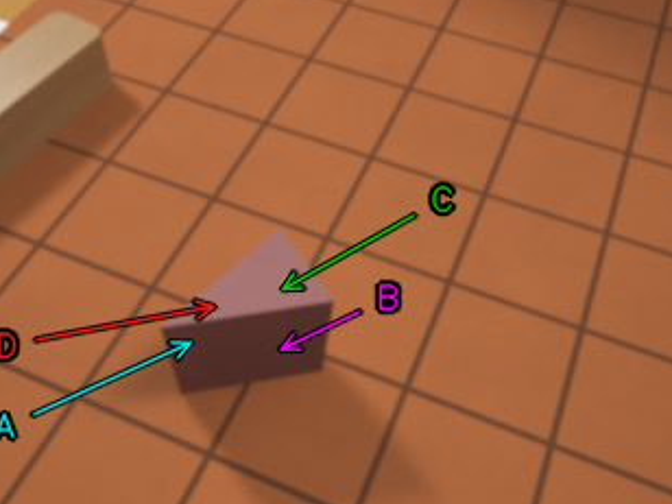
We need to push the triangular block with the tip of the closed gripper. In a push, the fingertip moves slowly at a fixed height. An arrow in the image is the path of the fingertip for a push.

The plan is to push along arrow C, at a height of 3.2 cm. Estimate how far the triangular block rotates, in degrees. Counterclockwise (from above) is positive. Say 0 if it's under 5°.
0
